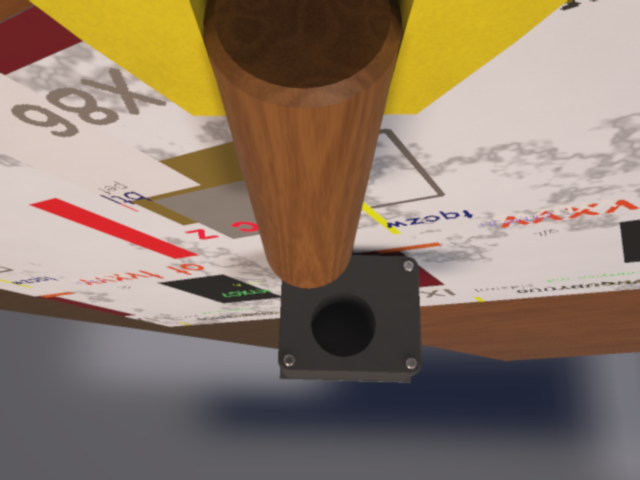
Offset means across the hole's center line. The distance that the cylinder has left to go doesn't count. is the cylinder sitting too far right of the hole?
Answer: no

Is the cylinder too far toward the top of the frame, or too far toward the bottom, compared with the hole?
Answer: Too far toward the top
